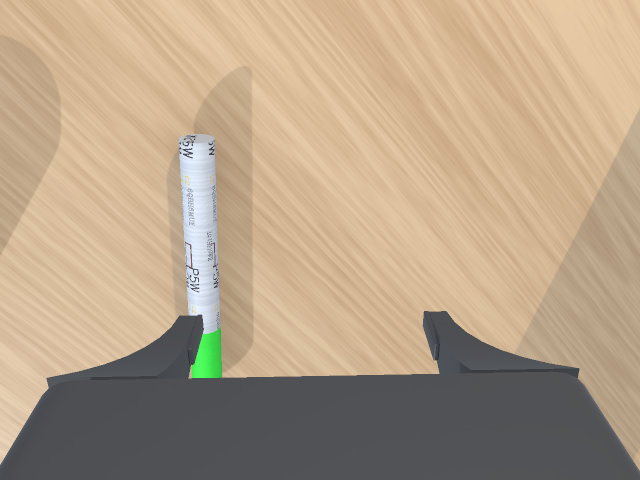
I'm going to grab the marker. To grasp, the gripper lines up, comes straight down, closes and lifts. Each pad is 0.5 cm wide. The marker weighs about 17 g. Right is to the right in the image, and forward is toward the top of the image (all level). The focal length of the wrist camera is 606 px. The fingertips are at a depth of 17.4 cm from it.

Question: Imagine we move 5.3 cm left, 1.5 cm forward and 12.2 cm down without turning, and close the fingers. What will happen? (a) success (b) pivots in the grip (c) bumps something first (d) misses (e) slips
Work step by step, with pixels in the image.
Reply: Open fingertips: (125, 148) and (264, 147)
Their height above the table: 0.8 cm
Way in: clear.
The fingers overlap it by 0.9 cm from their tips.
Width at the pads: 1.5 cm
Once gripped, the pads press on it head-on.
Weight: about 17 g
Center of mass: (202, 275), 6.6 cm horizontally from the middle of where it's gripped
The pads can hold that.
Answer: a

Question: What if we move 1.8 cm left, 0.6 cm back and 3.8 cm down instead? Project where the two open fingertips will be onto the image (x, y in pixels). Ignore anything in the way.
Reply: (170, 276) and (351, 273)

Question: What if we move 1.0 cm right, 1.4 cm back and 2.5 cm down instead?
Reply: (248, 316) and (437, 313)

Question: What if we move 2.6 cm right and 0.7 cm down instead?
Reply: (294, 308) and (505, 304)

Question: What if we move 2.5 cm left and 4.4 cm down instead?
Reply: (151, 253) and (330, 251)

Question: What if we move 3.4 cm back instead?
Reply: (212, 414) and (415, 410)

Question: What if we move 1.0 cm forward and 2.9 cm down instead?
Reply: (214, 246) and (409, 243)
